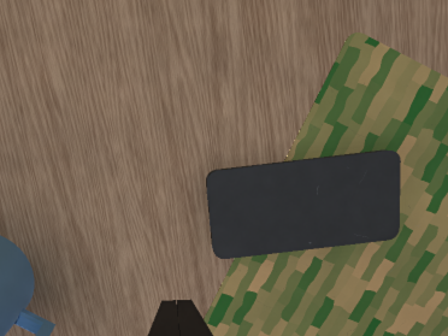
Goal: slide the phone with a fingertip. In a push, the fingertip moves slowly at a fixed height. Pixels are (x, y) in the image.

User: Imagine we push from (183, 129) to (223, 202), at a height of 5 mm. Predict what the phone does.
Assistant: It slides, and turns counterclockwise by about 15° (seen from above).
